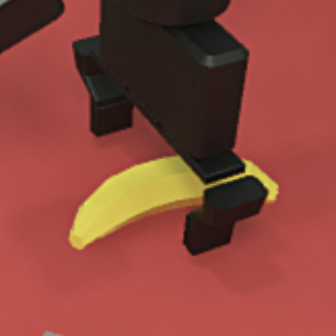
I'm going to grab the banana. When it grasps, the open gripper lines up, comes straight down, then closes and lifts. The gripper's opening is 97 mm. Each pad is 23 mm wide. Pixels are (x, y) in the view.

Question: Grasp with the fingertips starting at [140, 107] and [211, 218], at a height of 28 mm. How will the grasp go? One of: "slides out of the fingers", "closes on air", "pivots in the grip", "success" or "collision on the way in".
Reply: closes on air
